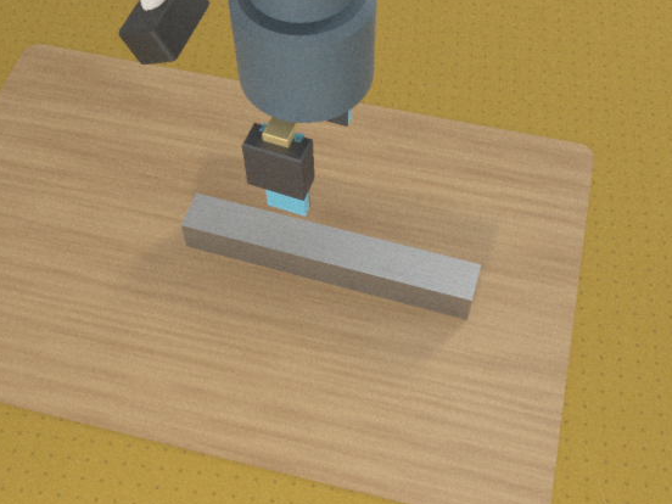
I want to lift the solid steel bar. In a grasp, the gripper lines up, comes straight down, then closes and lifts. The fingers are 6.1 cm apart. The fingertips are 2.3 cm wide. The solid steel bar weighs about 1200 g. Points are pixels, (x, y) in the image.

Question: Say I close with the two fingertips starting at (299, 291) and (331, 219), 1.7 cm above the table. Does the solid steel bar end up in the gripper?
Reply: Yes.
